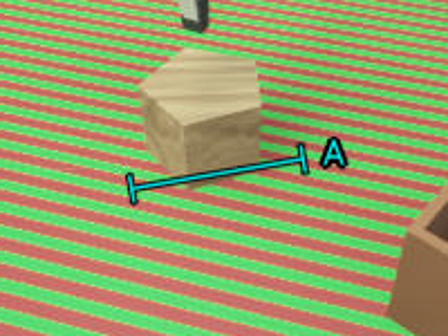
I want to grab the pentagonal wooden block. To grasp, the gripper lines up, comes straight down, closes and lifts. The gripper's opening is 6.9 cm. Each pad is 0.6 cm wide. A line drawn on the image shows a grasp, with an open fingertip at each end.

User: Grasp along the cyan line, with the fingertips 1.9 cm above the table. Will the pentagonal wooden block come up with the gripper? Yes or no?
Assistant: No
